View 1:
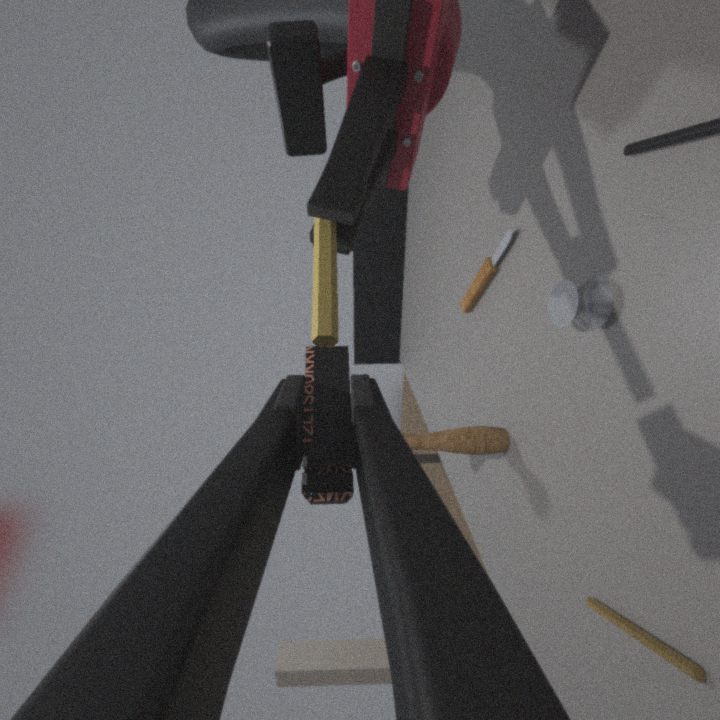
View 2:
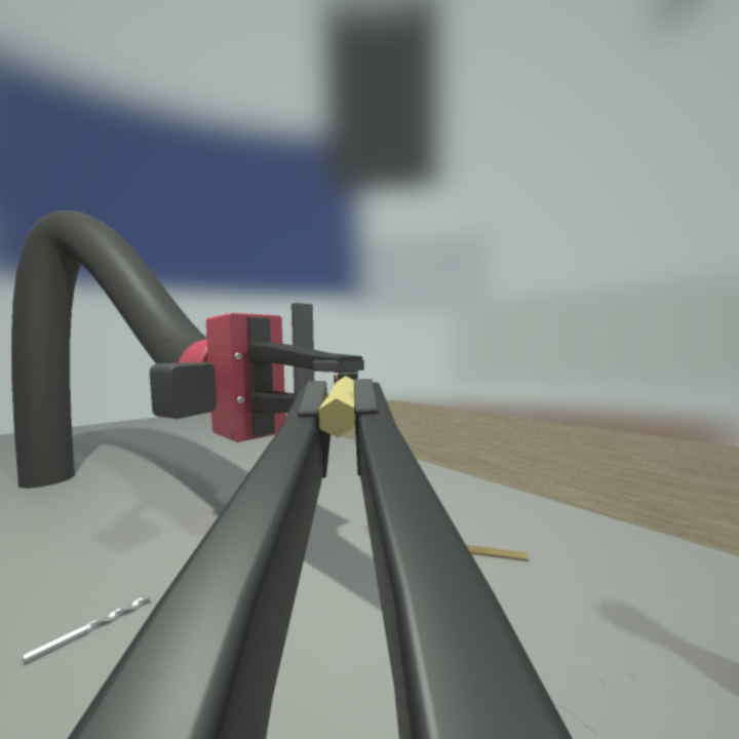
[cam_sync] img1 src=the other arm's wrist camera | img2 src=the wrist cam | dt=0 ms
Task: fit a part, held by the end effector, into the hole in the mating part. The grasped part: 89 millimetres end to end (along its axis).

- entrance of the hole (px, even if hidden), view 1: [327, 354]
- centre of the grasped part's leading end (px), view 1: [325, 341]
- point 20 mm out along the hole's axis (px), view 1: [327, 310]
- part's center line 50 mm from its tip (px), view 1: [325, 244]
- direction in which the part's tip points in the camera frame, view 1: [0.03, 0.89, -0.46]
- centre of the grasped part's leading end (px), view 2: [346, 386]
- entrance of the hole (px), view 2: [346, 387]
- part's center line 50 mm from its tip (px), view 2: [342, 398]
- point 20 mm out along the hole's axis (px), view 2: [345, 390]
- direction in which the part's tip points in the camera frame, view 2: [-0.01, -0.06, 1.00]
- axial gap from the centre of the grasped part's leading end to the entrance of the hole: 5.6 mm
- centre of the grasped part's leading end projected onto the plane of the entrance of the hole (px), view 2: [346, 385]
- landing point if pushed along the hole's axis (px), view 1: [325, 354]
